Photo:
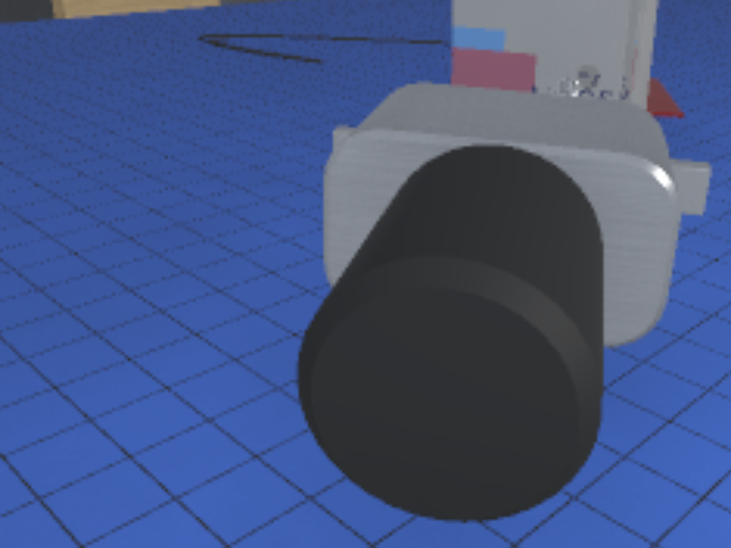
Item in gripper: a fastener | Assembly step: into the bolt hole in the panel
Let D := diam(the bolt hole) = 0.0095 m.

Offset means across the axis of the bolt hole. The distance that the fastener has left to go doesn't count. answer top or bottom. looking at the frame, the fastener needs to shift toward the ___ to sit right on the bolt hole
bottom
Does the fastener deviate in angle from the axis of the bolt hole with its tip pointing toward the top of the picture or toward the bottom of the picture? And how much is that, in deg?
Can't tell exactly from this view: somewhere between 18 deg up and 11 deg down. I'd look again from closer, or from another side.
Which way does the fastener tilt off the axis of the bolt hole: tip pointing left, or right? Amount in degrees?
Hard to tell from this view: somewhere between 20 deg left and 9 deg right. I'd look again from closer, or from another side.
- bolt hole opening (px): (587, 76)
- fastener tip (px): (569, 87)
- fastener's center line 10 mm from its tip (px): (562, 93)
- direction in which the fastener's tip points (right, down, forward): [0.35, -0.35, 0.87]
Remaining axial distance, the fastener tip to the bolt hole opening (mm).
Hard to tell from this far: probably 25 to 60 mm. A closer look would help.
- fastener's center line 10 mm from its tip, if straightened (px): (562, 93)
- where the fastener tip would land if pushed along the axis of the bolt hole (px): (589, 70)
